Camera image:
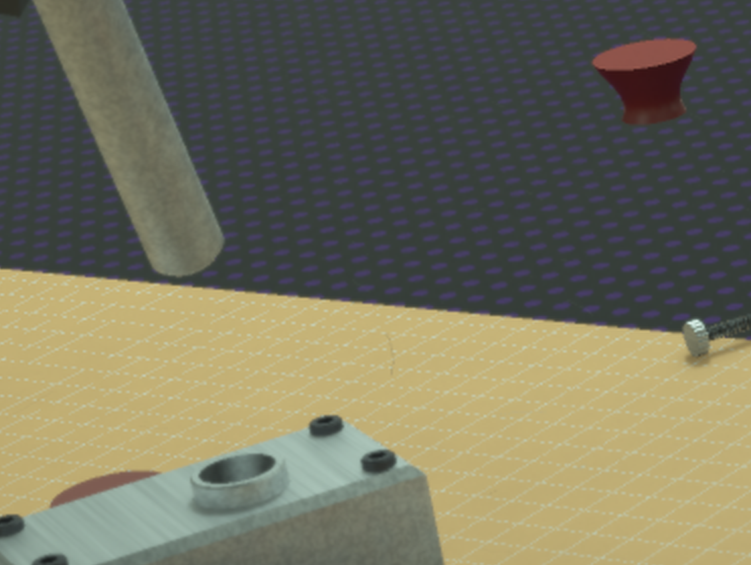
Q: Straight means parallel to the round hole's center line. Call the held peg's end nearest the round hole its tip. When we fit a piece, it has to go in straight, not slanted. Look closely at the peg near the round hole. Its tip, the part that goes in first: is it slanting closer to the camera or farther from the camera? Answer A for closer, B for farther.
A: B
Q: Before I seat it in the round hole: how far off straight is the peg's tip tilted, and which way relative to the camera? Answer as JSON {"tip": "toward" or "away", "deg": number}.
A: {"tip": "away", "deg": 18}
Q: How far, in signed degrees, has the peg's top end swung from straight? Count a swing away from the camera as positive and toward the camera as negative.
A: -18°
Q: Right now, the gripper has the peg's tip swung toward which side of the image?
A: Right
